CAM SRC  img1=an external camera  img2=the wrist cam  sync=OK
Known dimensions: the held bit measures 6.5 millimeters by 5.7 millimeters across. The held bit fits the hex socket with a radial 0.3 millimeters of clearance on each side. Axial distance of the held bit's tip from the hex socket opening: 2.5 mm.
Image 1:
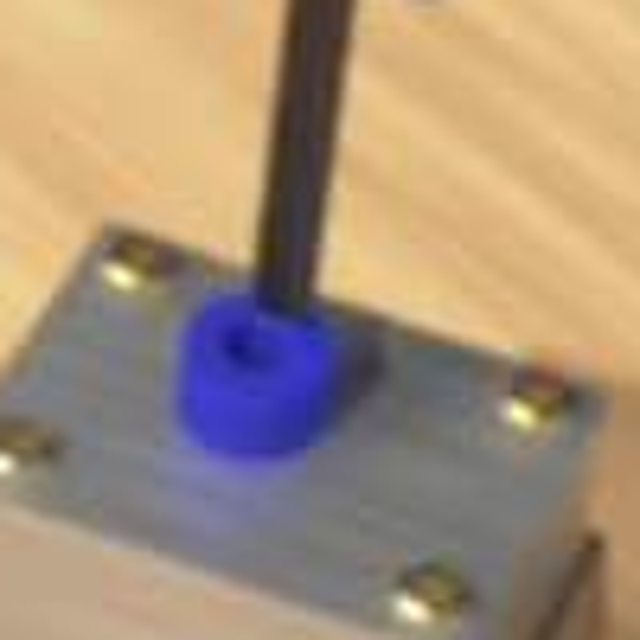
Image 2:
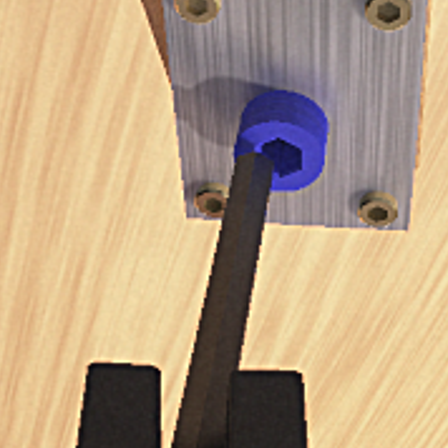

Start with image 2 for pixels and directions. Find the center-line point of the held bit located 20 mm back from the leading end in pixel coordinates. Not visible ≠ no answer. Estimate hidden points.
(235, 263)

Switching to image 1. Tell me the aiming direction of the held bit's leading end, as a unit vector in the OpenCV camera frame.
[-0.13, 0.78, 0.61]

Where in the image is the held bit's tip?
(280, 301)

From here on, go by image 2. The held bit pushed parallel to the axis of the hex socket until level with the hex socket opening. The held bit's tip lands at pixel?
(257, 155)

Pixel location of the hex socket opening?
(278, 158)

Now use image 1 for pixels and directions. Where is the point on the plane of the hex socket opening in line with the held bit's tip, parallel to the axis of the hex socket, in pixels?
(277, 322)

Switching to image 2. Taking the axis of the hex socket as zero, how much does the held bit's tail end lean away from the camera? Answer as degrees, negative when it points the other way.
0

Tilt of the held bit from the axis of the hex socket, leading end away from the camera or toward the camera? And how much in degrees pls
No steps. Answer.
0 degrees

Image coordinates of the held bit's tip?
(255, 165)

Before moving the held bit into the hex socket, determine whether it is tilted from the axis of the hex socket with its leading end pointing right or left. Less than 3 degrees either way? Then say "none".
none

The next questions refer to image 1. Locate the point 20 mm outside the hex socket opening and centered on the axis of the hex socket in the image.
(284, 168)

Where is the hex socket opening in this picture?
(260, 343)

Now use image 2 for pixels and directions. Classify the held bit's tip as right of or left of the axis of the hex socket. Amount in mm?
3 mm left

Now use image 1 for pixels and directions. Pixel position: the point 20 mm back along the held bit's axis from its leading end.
(304, 125)

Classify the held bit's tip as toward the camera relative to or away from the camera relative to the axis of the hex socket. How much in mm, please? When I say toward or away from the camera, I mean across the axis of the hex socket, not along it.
3 mm away
